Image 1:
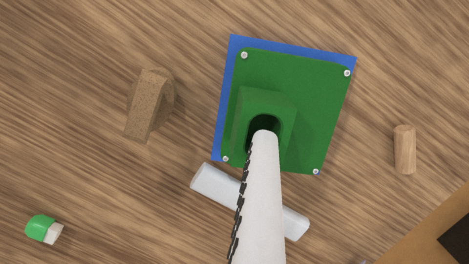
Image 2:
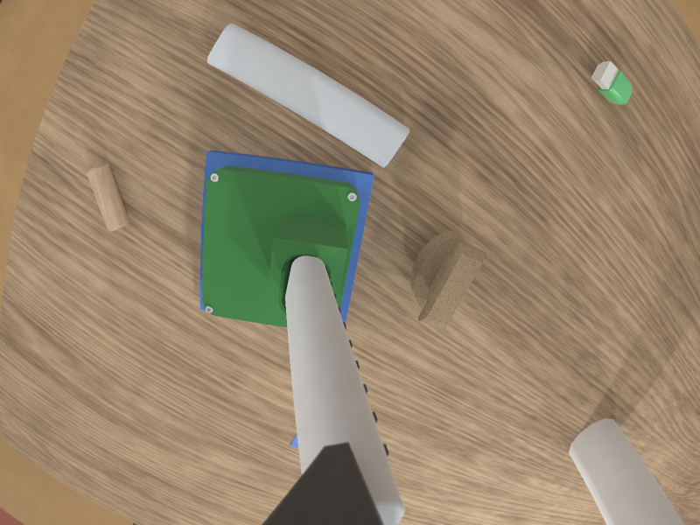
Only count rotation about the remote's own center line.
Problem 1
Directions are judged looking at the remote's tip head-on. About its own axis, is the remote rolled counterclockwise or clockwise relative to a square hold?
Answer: Counterclockwise

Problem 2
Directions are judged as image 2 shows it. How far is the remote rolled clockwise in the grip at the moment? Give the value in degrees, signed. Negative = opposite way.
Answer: 28

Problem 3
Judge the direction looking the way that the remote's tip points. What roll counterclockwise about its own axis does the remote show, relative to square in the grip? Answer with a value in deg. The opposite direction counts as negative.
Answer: -28

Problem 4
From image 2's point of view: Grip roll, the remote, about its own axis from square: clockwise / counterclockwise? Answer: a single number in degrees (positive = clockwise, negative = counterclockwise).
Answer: 28
